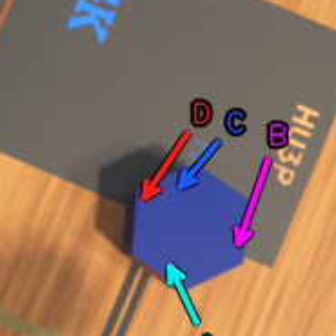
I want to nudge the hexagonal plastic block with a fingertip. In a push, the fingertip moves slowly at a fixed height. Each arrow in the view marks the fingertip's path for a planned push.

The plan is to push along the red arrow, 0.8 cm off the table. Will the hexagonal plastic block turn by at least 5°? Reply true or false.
true
